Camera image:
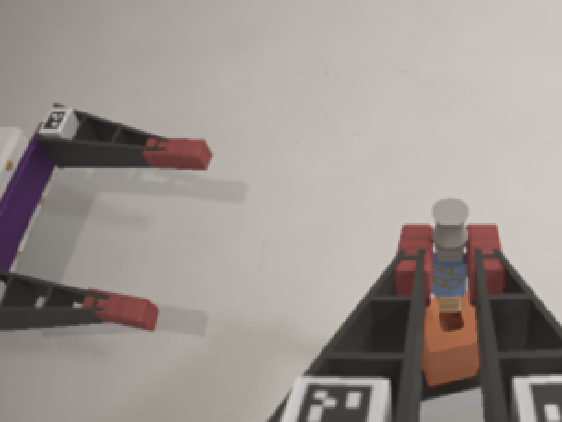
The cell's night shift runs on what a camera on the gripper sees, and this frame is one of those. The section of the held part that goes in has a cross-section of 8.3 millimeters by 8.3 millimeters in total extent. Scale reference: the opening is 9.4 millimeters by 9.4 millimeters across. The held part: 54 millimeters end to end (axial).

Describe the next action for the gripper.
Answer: Tilt the held part's rear end 3° right, pivoting on its leading end. Turn it 15° counterclockwise, as seen from its rear end. Move the held part 1.6 mm right and 1.0 mm toward the camera. Then push it straight in.

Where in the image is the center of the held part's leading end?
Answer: (449, 303)

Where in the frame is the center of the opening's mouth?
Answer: (451, 320)

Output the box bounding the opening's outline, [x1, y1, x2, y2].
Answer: [436, 307, 466, 333]

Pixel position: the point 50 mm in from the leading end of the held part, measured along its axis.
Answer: (450, 220)

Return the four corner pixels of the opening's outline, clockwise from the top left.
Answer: (436, 312), (459, 307), (466, 327), (442, 333)

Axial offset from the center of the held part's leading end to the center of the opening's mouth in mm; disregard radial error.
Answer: 12.3 mm

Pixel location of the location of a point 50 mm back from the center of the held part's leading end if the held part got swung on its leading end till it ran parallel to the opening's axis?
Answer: (457, 225)

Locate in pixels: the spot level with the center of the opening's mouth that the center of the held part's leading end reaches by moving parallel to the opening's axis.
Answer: (447, 317)

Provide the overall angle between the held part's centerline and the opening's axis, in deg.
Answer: 3°
